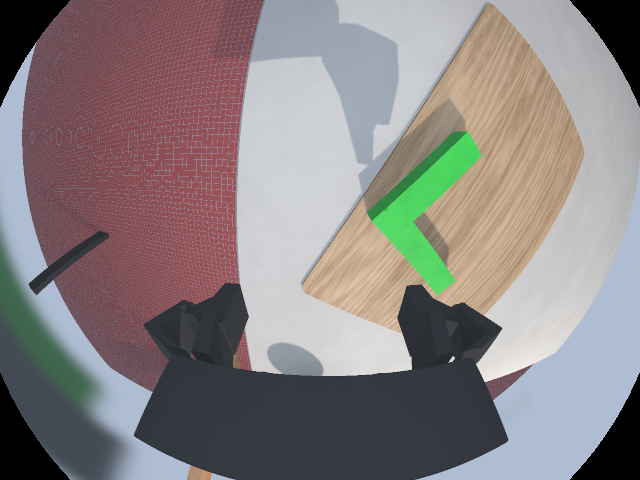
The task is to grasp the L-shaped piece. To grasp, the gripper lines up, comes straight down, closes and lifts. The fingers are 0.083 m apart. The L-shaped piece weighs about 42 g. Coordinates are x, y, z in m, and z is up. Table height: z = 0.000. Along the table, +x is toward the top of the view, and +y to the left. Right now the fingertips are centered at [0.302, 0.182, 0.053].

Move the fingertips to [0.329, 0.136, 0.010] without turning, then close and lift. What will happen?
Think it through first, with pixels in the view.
Open fingertips: [331, 223] and [449, 225]
Their height above the table: 0.010 m
Way in: clear.
The fingers overlap it by 0.006 m from their tips.
Width at the pads: 0.039 m
Once gripped, the pads press on it about 20° from head-on.
Weight: about 42 g
Center of mass: [426, 218], 0.021 m horizontally from the middle of where it's gripped
The pads can hold that.
Answer: It's held firmly, and lifts cleanly.

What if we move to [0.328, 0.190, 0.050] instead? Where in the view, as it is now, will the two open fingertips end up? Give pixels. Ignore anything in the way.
[222, 255] and [394, 257]

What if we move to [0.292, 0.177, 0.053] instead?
[256, 315] and [405, 315]

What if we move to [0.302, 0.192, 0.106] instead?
[187, 383] and [409, 397]

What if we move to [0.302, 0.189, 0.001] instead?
[256, 253] and [370, 254]
